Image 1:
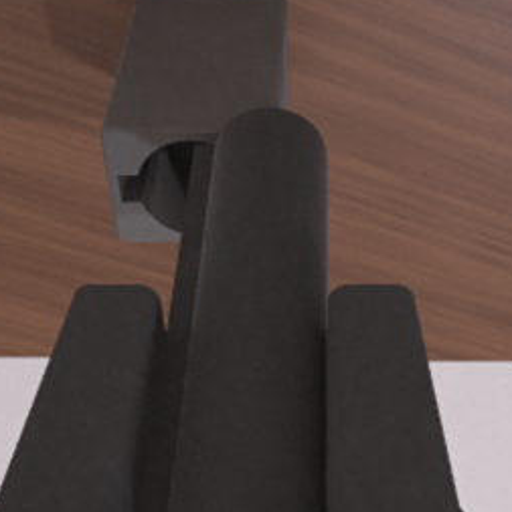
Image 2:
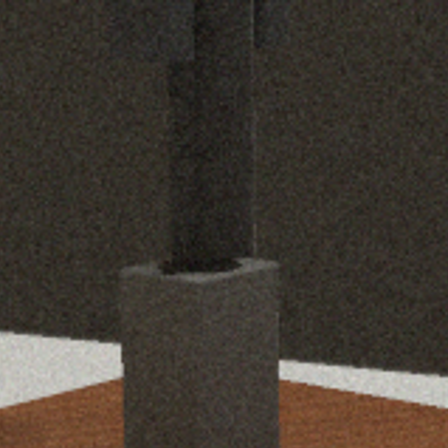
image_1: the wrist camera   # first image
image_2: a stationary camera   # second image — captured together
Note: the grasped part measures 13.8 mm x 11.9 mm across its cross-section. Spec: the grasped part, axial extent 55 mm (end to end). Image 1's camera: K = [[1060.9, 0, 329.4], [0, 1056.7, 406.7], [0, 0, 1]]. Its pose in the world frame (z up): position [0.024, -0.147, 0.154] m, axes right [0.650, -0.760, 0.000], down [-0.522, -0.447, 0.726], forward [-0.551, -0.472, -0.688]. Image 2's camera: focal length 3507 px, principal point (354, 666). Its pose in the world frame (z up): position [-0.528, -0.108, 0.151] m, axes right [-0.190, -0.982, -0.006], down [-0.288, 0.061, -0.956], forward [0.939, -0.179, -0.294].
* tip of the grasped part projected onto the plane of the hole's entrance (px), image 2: (215, 253)
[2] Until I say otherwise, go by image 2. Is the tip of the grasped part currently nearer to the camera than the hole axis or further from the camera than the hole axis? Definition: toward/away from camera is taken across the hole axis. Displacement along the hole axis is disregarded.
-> further
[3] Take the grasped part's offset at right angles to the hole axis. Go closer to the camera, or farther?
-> Closer.
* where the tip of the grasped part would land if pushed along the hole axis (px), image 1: (270, 156)
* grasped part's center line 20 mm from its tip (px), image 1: (263, 279)
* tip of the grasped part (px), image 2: (215, 252)
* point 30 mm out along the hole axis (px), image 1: (164, 386)
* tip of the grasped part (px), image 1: (270, 157)
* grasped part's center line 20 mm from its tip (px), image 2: (212, 114)
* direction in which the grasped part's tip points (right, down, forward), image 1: [0.00, -0.73, 0.69]
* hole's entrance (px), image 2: (198, 265)
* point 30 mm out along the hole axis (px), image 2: (194, 53)
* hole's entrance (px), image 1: (194, 189)
